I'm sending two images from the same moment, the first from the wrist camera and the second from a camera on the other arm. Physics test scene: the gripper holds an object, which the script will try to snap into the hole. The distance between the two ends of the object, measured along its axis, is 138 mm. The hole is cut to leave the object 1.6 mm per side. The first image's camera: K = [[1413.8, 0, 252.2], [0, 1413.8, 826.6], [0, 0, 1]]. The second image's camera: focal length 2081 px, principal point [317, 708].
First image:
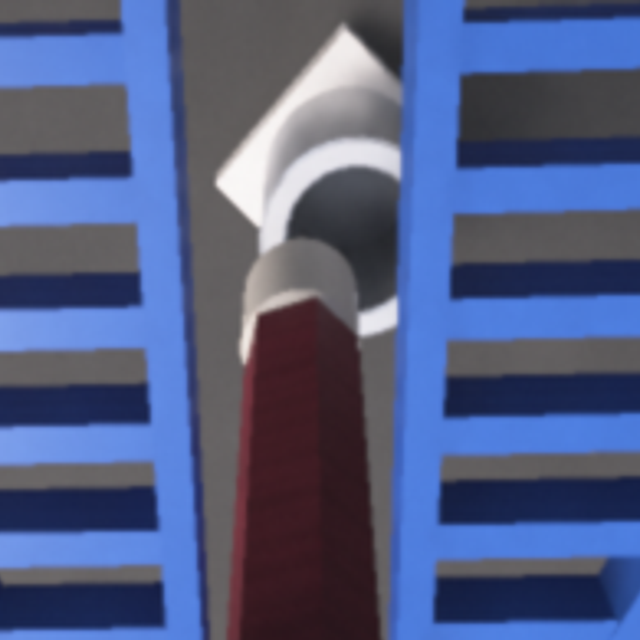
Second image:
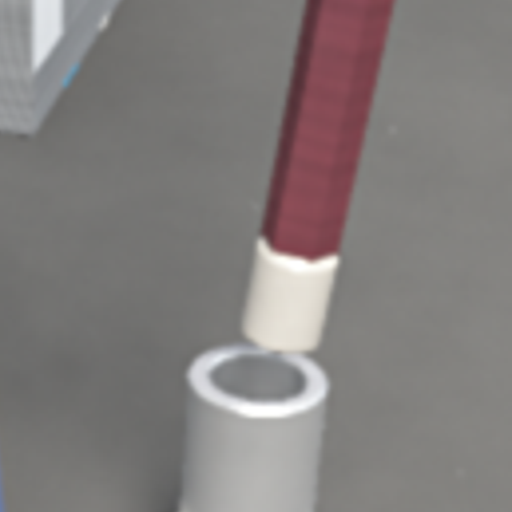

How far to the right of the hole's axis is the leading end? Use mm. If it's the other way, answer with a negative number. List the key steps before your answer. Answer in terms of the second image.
Leading end at [279, 338], hole at [258, 376]
Gap along the axis ≈ 8.8 mm
Pushed straight in, it lands at [274, 396]
Its miss has a component of 17.3 px right
Scale that way ≈ 7.36 px/mm
Offset = 17.3 / 7.36 = 2.4 mm
=> 2.4
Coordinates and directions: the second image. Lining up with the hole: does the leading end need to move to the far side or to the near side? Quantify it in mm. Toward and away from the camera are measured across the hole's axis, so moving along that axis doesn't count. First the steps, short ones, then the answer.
The second image: leading end at [279, 338], hole at [258, 376]
The first image: leading end at [300, 290], hole at [355, 242]
Let g be the gap along the axis, d the offset away from the second image's camera, and s the offset to the right in the second image
s ≈ 2.3 mm
In the second image it looks 5.2 mm out along the axis: 0.87 g + 0.49 d = 5.2
In the first image it looks -5.7 mm across the axis (right is positive): 0.98 d - 0.22 s = -5.7
Solving: g = 9.0 mm, d = -5.3 mm
=> 5.3 mm to the far side
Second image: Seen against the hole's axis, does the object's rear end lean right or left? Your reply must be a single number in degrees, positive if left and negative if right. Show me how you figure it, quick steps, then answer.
Leading end at [279, 338]
30 mm back along its center line: [323, 126]
If it were straight, that would be at [299, 123]
The difference has a component of 24.7 px right
At about 8.1 px/mm, that's 24.7 / 8.1 = 3.0 mm
Its rear end leans asin(3.0 / 30) = 6° that way, so its leading end points left
=> -6
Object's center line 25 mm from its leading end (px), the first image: [301, 412]
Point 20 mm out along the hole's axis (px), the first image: [363, 303]
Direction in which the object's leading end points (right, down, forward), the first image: [0.02, -0.68, 0.74]
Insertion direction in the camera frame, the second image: [-0.09, 0.78, 0.62]
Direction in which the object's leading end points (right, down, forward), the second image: [-0.19, 0.77, 0.61]
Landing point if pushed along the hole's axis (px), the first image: [300, 264]
